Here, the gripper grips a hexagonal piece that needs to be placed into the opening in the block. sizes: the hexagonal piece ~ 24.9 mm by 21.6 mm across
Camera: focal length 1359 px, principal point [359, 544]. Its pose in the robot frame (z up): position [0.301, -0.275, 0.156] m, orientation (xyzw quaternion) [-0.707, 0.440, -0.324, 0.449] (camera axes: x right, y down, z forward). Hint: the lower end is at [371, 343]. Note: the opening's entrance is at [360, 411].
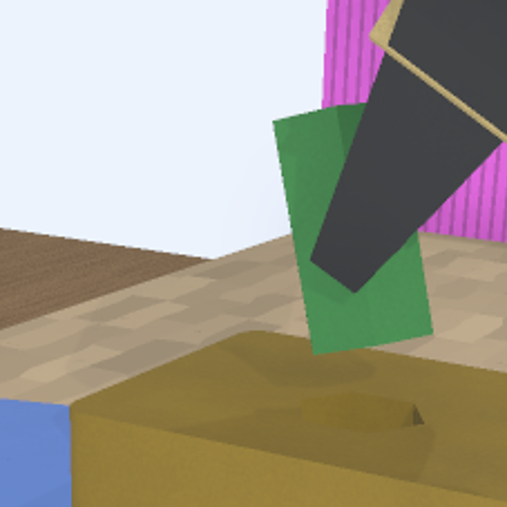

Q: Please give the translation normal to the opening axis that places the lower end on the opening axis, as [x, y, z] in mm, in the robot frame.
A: [-1.5, 0.7, 0.0]
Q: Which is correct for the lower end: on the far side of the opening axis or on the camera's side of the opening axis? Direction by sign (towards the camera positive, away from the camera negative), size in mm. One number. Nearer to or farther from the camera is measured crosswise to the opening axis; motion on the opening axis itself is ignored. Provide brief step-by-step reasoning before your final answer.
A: Lower end at [371, 343], opening at [360, 411]
Gap along the axis ≈ 12.7 mm
Pushed straight in, it lands at [367, 410]
Its miss has a component of 1.7 px away from the camera
Scale that way ≈ 1.6 px/mm
Offset = 1.7 / 1.6 = 1.1 mm
Final answer: -1.1
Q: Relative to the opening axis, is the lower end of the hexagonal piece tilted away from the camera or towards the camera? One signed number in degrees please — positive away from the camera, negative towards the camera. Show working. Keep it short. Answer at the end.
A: If it were straight, the hexagonal piece would be seen about 76° from end-on
It's seen about 87° from end-on
Its tail end leans 87 - 76 = 11° away from the camera, so its lower end points towards the camera
Final answer: -11
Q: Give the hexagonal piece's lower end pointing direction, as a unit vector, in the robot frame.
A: [-0.09, -0.29, -0.95]
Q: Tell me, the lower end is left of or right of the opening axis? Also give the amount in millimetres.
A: right, 1.2 mm
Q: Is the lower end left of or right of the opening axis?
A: right
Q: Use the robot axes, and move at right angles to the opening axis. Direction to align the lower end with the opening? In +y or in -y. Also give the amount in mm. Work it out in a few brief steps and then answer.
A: Move right ≈ -1.2 mm, along [0.38, -0.92, 0.00]
Move away from the camera ≈ -1.1 mm, along [0.92, 0.38, 0.00]
y: -1.2 × -0.92 + -1.1 × 0.38 = 0.7 mm
Final answer: +y, 0.7 mm
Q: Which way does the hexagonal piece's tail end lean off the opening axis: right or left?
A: left
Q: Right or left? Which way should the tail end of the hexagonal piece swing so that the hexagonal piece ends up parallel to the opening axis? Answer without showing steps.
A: right
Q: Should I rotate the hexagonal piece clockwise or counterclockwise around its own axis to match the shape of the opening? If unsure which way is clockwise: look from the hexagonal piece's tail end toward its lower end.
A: counterclockwise
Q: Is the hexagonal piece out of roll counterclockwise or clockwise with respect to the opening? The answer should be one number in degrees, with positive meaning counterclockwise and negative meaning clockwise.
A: -3
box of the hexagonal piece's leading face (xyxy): [312, 331, 432, 354]
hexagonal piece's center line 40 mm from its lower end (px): [334, 116]
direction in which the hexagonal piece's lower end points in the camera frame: [0.17, 0.97, 0.20]
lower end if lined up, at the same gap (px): [365, 344]
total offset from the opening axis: 1.6 mm
